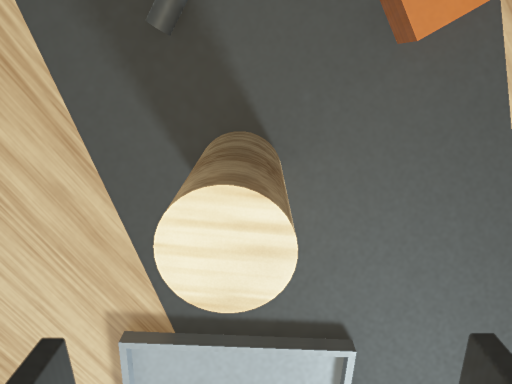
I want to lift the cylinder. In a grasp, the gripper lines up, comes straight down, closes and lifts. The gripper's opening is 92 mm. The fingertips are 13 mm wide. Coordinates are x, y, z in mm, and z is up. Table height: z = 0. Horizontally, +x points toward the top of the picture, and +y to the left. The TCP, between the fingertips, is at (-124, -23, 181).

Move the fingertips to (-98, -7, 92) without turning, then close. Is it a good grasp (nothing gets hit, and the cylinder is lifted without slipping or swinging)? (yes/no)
no
